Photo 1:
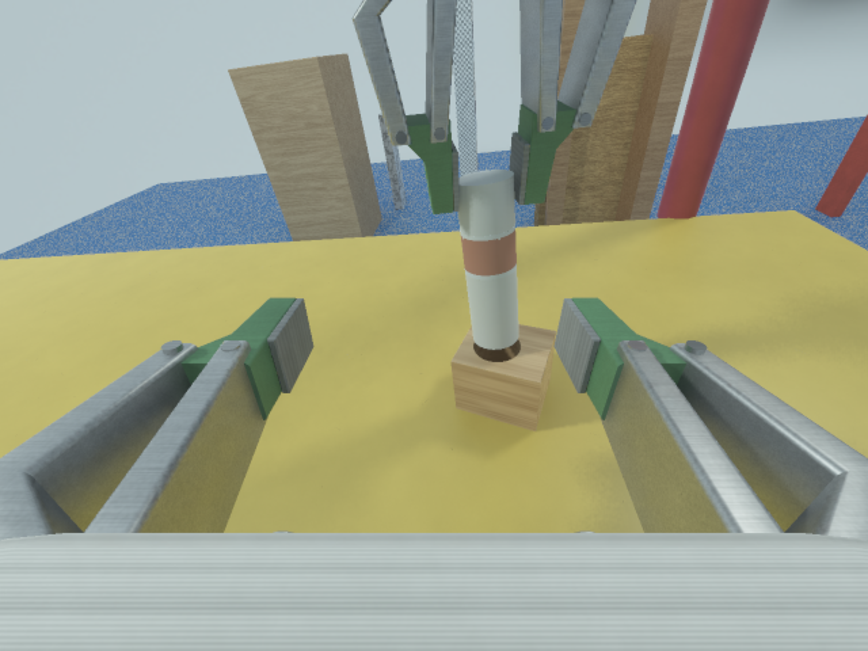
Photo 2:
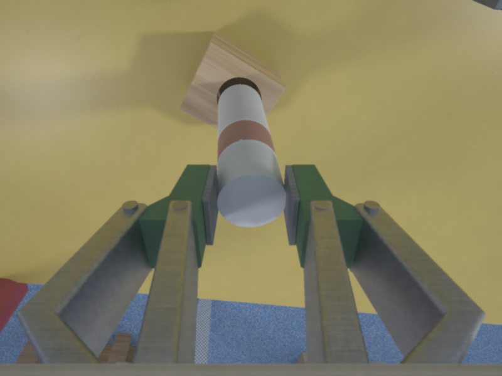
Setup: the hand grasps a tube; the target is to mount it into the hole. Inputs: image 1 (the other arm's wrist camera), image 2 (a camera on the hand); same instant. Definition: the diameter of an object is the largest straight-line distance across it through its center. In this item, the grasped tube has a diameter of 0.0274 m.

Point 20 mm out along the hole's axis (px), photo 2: (239, 111)
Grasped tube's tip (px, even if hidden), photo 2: (239, 105)
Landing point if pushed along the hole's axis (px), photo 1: (495, 344)
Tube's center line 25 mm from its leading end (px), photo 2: (242, 123)
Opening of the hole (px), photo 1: (496, 345)

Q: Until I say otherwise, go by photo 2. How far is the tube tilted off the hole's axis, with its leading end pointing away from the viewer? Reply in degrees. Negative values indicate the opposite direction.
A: -3.9

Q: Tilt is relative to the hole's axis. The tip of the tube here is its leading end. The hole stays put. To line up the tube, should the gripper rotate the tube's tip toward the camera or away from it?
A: Rotate the tip 3.9° away from the camera.
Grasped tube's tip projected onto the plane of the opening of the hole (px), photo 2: (239, 101)
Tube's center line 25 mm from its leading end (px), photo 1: (493, 301)
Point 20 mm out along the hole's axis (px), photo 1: (496, 320)
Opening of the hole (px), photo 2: (239, 100)

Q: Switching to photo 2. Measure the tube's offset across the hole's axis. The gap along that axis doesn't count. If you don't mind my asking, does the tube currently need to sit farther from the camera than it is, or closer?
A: closer

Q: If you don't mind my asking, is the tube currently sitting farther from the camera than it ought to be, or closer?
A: farther
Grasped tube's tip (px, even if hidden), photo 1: (495, 336)
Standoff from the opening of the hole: 7 mm

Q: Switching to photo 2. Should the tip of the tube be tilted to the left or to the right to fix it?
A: The tip should be tilted to the right.

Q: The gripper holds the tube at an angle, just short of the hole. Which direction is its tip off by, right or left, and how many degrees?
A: Left, 2.3 degrees
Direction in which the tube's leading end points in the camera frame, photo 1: [0.16, 0.81, 0.56]
